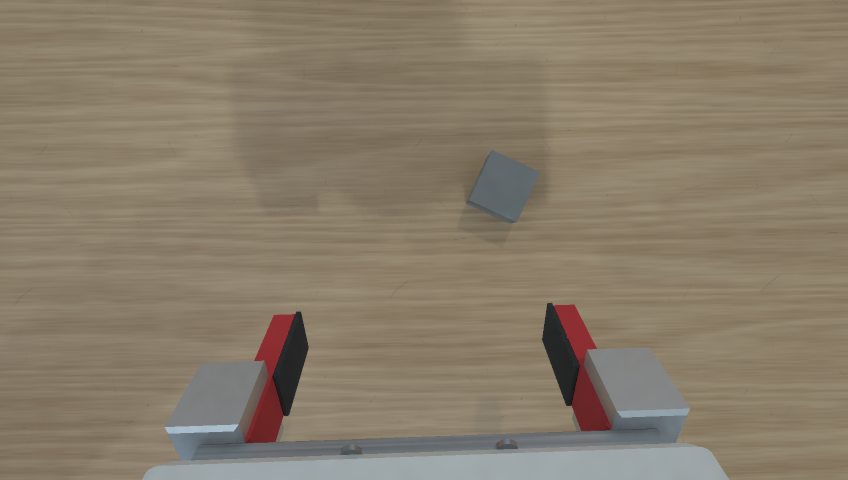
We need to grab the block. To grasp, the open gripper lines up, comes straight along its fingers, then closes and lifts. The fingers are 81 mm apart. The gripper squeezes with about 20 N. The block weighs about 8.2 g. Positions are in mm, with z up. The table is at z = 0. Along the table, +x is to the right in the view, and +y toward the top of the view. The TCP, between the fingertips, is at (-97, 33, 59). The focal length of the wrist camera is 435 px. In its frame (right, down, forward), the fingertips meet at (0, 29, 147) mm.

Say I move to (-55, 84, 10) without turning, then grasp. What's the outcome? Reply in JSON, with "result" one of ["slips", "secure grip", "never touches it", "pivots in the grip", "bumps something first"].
{"result": "secure grip"}

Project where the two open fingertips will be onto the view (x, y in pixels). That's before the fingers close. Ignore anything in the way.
(427, 193) and (606, 187)

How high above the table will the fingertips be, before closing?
10 mm
